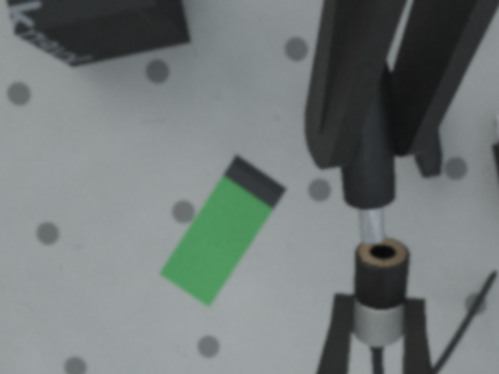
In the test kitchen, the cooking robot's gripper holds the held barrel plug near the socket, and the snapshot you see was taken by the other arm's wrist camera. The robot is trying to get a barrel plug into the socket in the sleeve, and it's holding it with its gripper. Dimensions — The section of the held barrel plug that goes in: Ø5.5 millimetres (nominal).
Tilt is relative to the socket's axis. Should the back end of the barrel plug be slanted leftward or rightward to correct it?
It should be slanted rightward.
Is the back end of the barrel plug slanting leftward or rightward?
It slants leftward.
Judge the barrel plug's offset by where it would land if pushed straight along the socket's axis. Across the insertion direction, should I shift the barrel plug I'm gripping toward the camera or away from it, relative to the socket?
I should shift it away from the camera.
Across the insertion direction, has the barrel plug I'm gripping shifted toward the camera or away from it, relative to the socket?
It has shifted toward the camera.
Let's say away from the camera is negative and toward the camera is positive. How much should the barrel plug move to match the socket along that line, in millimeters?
-3 mm
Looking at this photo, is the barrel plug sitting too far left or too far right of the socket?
It's sitting too far left.
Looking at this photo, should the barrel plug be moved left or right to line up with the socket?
It should be moved right.
